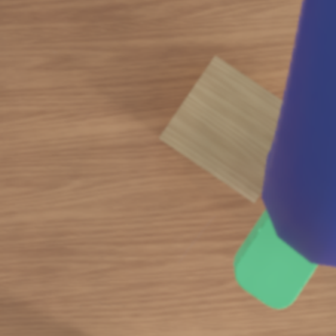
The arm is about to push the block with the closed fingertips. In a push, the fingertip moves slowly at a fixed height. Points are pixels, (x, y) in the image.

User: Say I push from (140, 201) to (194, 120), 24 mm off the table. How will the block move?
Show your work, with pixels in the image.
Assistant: In the image, it goes mostly up.
The center of mass is at (234, 130).
The push's line passes left of the center of mass.
Pushing up, left of the center of mass, turns it clockwise.
Answer: It slides, and turns clockwise by about 30° (seen from above).
